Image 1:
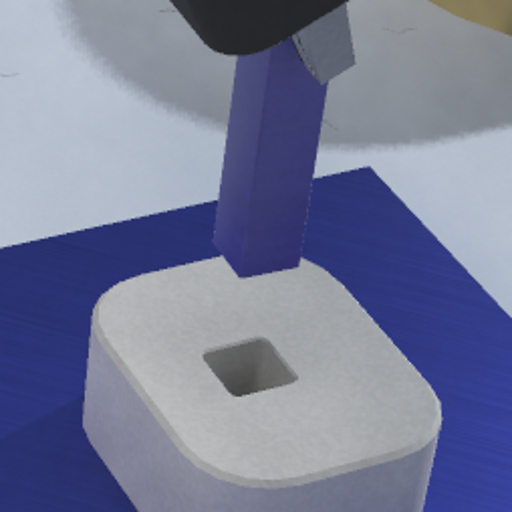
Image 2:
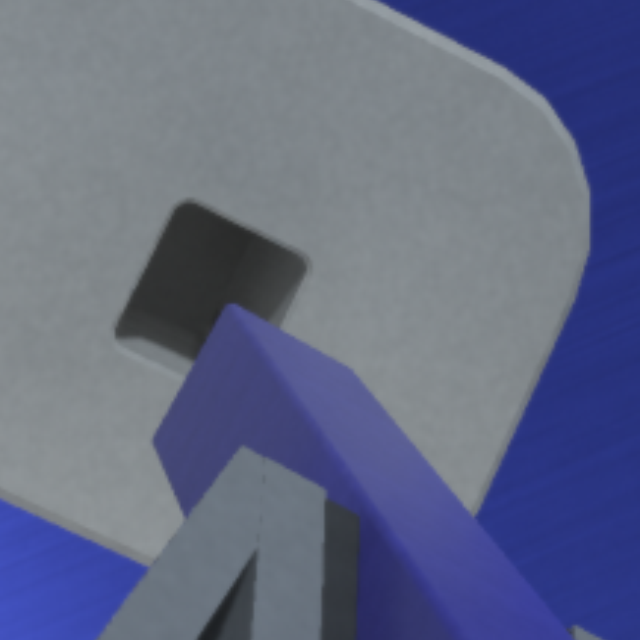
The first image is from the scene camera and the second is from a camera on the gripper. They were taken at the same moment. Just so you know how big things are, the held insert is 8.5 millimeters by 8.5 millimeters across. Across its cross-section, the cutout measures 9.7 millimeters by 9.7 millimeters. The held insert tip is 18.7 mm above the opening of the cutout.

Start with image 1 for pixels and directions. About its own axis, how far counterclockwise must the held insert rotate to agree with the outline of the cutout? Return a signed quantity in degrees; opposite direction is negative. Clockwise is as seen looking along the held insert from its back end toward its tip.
2.9
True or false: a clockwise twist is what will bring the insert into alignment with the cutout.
False
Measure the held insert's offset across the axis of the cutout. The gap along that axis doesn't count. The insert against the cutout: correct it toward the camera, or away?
away
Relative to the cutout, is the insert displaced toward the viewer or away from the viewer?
Toward the viewer
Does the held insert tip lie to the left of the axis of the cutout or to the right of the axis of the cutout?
left
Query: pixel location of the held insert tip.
x=255, y=253
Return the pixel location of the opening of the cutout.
x=248, y=366
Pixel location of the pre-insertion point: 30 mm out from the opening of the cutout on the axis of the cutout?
x=276, y=177
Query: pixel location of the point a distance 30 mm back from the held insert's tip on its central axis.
x=285, y=50
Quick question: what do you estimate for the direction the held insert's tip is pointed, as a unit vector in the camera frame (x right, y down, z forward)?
[-0.06, 0.76, 0.65]
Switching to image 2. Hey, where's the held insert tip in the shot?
x=254, y=407
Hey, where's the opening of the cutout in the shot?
x=212, y=301
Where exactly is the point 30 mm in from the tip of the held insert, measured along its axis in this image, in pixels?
x=383, y=616
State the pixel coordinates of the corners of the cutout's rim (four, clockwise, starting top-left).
x=182, y=197, x=313, y=262, x=243, y=405, x=109, y=341
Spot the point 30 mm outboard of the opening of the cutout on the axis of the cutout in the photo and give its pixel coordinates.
x=308, y=445
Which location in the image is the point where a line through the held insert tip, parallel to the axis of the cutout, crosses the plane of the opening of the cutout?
x=201, y=322
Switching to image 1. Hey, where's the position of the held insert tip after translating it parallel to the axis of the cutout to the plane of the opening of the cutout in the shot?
x=239, y=368
